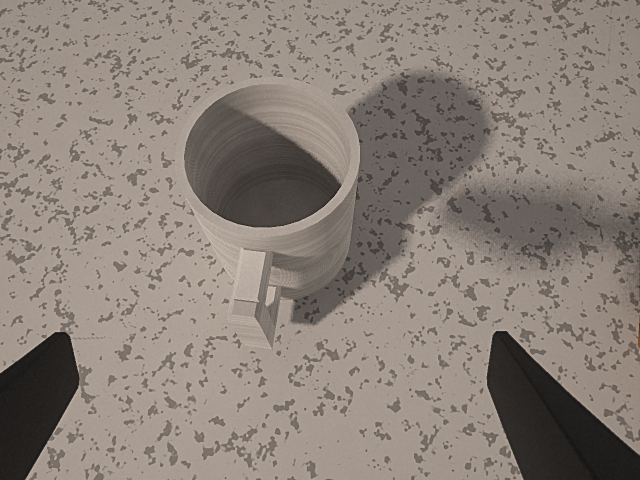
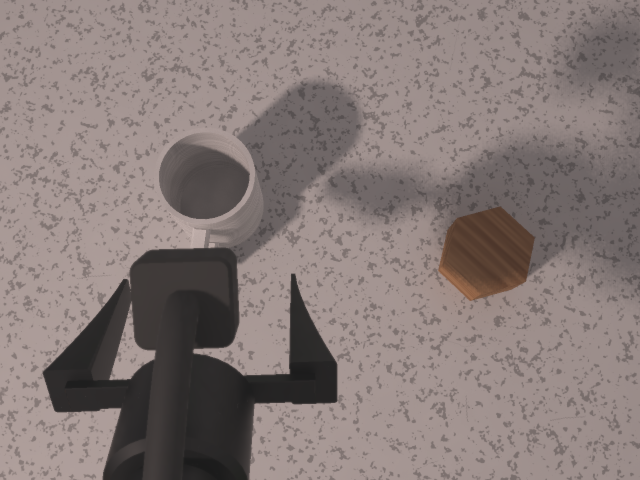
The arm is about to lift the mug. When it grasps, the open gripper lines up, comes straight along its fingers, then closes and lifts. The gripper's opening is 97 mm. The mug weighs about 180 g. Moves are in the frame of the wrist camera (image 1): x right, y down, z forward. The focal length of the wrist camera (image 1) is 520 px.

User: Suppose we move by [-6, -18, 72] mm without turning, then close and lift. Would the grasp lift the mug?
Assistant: Yes

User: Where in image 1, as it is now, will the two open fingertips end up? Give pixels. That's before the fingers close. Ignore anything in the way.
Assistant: [150, 264] and [410, 263]

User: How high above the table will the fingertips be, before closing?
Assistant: 68 mm

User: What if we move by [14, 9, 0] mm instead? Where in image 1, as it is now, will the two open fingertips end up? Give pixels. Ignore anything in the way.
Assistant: [134, 393] and [549, 393]

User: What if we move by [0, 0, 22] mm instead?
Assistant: [112, 339] and [463, 338]

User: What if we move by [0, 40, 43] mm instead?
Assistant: [138, 451] and [445, 451]
